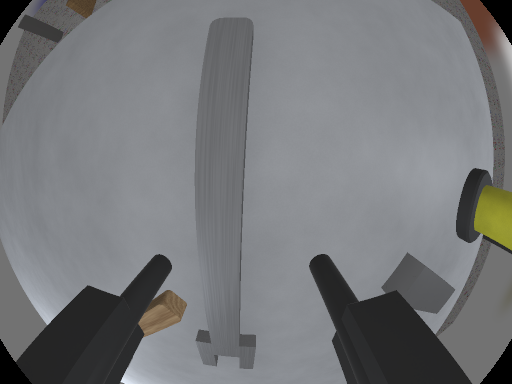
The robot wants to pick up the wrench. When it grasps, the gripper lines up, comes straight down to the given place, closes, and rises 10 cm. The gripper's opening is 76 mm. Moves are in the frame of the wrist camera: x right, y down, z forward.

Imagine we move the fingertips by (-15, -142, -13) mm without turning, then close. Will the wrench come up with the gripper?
No.
